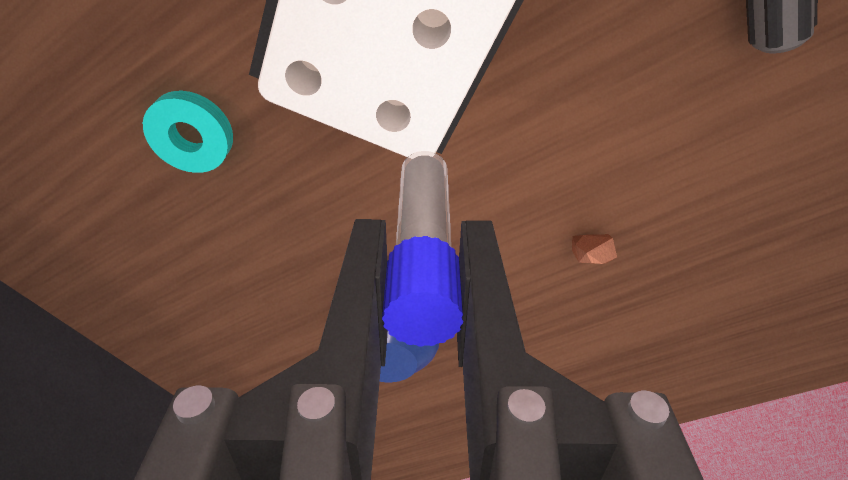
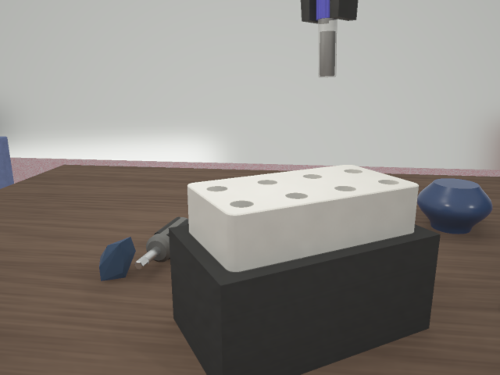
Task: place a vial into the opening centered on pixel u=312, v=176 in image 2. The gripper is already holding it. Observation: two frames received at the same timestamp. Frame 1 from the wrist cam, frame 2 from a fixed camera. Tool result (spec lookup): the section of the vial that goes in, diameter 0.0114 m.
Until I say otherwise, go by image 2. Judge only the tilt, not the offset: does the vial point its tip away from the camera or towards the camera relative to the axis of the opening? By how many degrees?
Towards, 1°
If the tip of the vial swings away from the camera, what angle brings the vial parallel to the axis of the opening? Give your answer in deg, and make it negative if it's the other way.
1
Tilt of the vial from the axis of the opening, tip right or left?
Right
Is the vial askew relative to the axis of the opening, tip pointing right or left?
Right
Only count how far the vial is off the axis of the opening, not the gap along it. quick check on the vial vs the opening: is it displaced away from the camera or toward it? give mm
away from the camera, 11.9 mm
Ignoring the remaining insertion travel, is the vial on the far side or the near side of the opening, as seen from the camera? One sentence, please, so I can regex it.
It is on the far side.
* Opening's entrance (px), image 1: (431, 29)
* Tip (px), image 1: (424, 168)
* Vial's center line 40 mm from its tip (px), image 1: (423, 280)
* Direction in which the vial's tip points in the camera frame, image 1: [0.01, -0.64, 0.77]
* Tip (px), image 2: (327, 77)
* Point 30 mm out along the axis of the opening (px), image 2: (314, 130)
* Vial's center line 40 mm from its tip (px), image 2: (327, 10)
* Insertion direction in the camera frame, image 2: [0.00, 0.97, 0.26]
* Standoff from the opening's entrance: 0.0626 m
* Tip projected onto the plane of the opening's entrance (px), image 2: (322, 172)
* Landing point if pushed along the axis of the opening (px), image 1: (432, 70)
